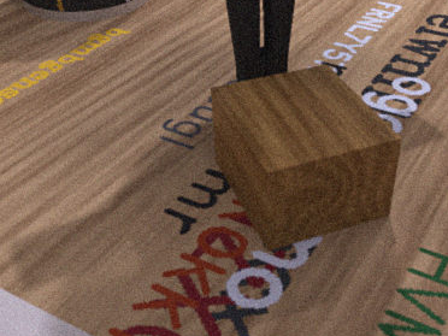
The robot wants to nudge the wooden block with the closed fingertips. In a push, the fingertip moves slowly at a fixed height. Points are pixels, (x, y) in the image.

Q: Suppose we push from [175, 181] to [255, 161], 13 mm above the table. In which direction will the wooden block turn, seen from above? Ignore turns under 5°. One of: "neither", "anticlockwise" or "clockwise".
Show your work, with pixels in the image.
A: In the image, it goes mostly right.
The center of mass is at [299, 151].
The push's line passes through the center of mass.
Pushing right, through the center of mass, slides it with almost no turn.
Answer: neither
